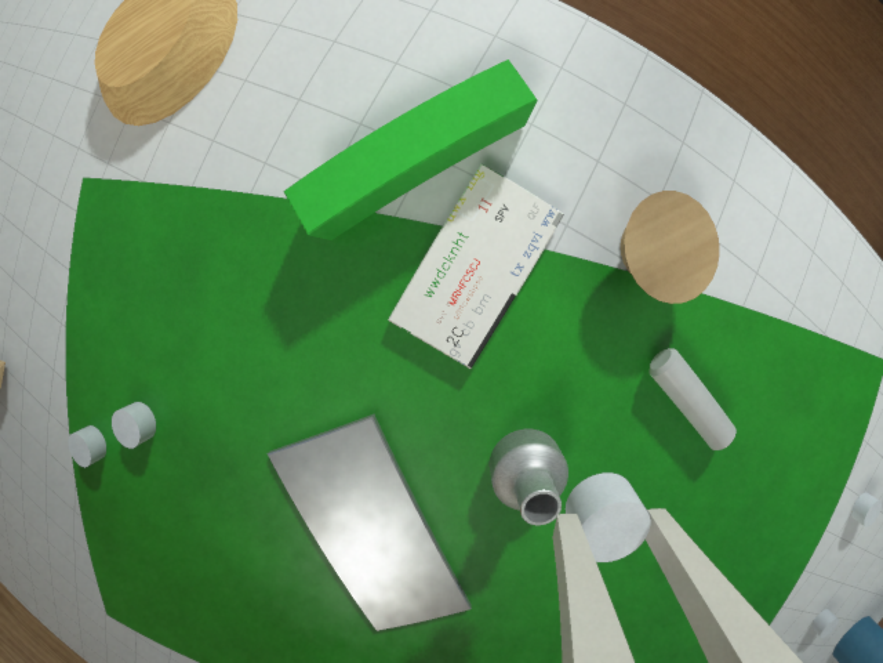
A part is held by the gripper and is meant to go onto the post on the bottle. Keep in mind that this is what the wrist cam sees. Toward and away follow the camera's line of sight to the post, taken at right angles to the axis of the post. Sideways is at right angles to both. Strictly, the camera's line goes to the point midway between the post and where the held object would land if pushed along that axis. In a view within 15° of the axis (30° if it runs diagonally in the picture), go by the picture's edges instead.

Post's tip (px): (541, 508)
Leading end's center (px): (599, 502)
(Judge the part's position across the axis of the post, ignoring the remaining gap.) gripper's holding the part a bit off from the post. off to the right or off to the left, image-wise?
to the right
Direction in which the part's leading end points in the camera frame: [0.04, -0.22, 0.98]
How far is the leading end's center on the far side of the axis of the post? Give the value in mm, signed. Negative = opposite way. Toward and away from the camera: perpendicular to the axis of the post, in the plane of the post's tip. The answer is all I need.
-12.4
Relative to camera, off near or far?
Near
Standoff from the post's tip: 29.6 mm
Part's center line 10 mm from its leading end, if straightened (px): (609, 520)
